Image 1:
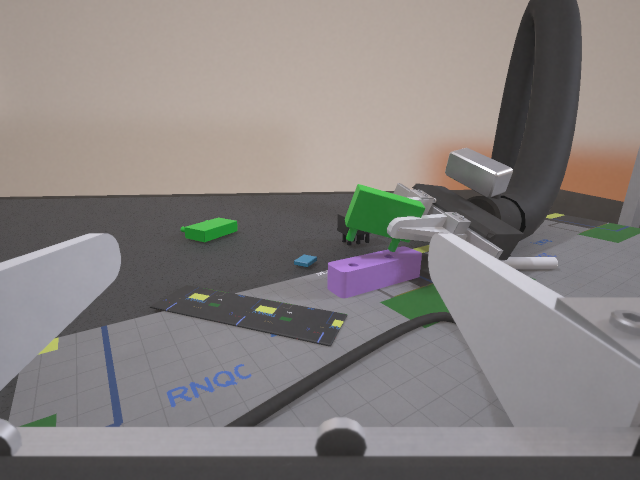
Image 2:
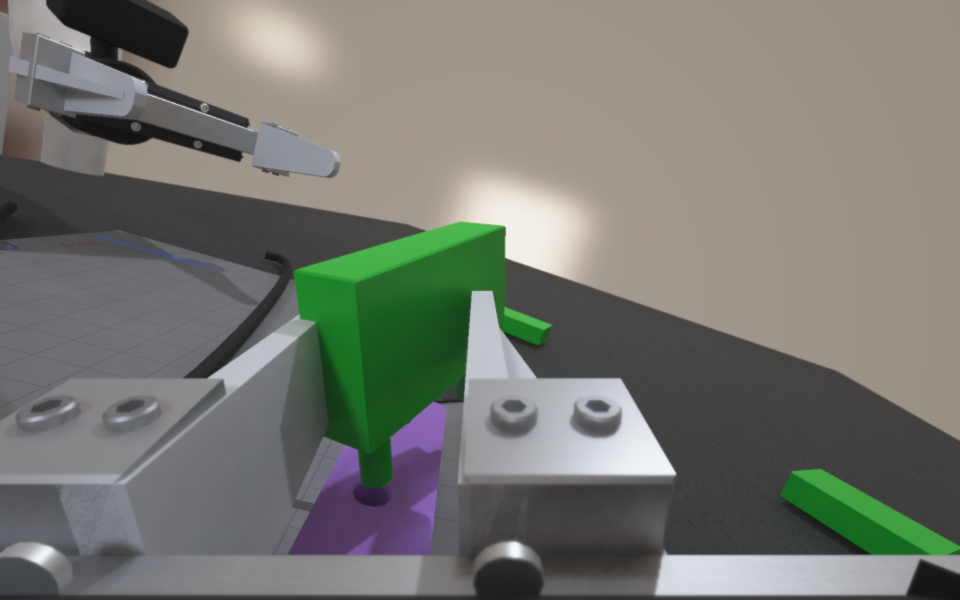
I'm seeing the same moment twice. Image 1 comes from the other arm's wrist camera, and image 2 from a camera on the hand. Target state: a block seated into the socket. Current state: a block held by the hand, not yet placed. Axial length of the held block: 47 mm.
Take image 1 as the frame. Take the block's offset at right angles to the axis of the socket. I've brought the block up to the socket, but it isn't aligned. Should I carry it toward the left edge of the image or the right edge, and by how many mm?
The right edge, 1.9 mm
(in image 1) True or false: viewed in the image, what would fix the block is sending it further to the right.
True
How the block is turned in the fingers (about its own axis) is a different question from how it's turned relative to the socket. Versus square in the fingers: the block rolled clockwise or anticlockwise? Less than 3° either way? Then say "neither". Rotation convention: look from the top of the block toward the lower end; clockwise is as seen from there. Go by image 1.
Clockwise
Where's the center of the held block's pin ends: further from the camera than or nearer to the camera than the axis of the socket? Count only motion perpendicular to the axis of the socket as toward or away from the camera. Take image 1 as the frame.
Further
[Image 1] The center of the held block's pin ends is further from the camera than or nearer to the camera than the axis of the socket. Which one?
Further
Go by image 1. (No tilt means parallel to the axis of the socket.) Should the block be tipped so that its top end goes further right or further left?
left
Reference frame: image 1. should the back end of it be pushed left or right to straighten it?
left
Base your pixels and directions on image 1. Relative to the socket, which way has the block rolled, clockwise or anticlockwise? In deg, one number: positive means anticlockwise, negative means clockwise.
-28
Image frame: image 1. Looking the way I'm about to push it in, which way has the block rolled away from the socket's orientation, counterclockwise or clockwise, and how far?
Clockwise, 28°.
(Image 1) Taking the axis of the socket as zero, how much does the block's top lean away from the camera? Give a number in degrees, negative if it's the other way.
-8
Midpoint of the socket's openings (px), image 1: (372, 260)
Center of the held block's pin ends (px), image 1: (370, 245)
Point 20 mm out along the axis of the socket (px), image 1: (373, 237)
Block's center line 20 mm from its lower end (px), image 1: (379, 224)
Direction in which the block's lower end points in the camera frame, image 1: [-0.29, 0.84, 0.45]
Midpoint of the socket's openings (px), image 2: (386, 448)
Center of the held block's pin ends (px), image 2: (428, 431)
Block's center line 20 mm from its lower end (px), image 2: (425, 357)
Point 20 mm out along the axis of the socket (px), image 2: (407, 378)
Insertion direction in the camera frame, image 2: [-0.30, 0.94, 0.17]
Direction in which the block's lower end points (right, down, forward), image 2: [0.00, 0.95, 0.33]
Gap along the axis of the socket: 10.2 mm
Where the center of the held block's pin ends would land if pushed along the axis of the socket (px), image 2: (417, 468)
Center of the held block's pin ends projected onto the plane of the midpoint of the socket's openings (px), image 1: (370, 256)
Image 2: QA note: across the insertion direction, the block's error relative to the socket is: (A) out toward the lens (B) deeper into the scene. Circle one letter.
A
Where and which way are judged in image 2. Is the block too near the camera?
Yes
